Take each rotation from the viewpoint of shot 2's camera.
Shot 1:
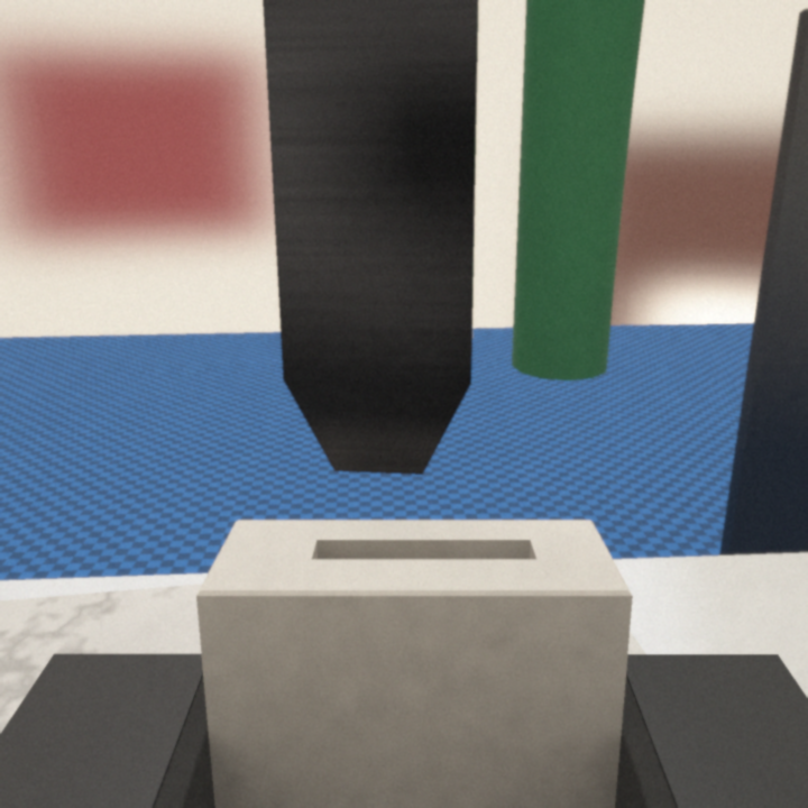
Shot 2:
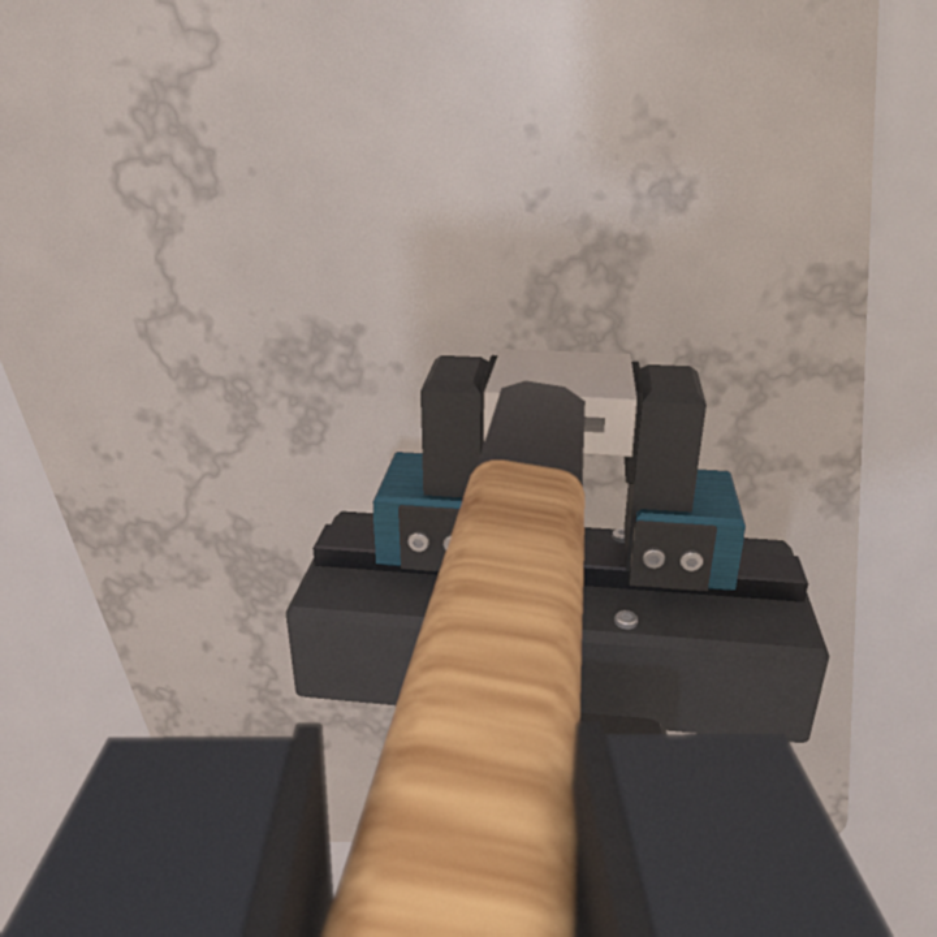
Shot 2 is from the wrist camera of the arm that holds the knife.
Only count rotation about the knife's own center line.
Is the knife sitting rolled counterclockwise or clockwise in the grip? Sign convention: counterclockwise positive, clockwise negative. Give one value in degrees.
-6
